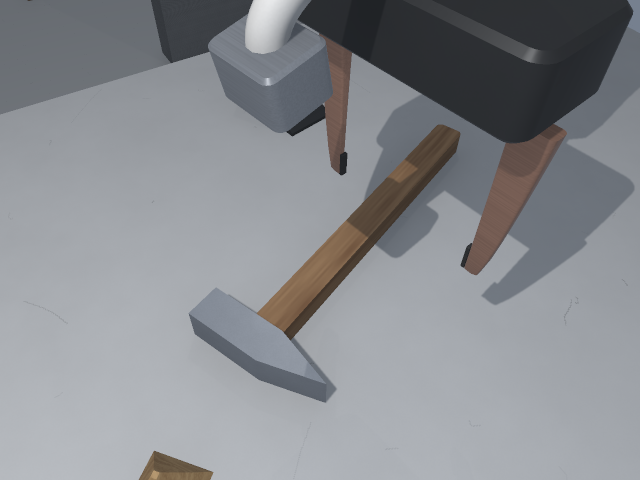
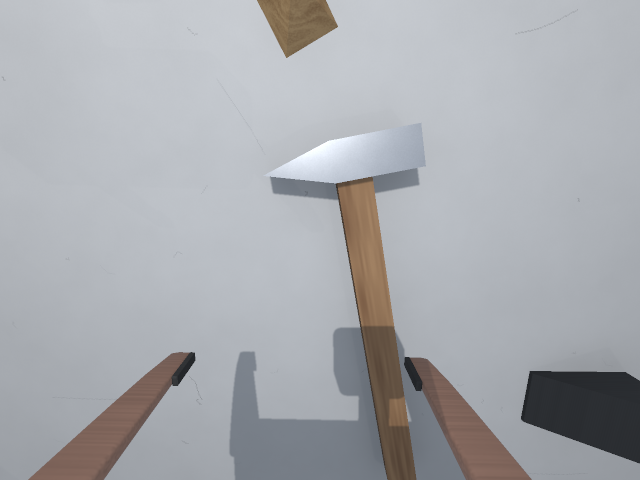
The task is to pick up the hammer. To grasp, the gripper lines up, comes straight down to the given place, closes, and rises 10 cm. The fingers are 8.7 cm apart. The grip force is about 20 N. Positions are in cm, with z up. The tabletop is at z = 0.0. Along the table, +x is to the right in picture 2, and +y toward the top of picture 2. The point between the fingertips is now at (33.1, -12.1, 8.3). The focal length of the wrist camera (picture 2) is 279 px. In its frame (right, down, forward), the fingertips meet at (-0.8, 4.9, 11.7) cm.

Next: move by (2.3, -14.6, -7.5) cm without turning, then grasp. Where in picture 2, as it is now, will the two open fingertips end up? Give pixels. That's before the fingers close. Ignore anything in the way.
(283, 464) and (393, 466)

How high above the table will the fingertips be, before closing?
0.8 cm

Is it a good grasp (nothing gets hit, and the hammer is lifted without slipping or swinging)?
No.

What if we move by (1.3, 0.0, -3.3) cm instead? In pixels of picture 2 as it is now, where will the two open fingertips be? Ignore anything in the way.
(247, 318) and (410, 322)

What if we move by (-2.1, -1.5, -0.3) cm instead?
(153, 382) and (352, 386)

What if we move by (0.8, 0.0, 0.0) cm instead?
(214, 355) and (422, 360)

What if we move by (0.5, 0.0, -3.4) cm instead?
(231, 317) and (393, 321)

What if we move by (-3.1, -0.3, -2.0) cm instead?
(151, 336) and (329, 340)

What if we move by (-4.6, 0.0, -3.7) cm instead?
(139, 315) and (299, 318)

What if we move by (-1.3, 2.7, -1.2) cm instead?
(172, 285) and (371, 289)
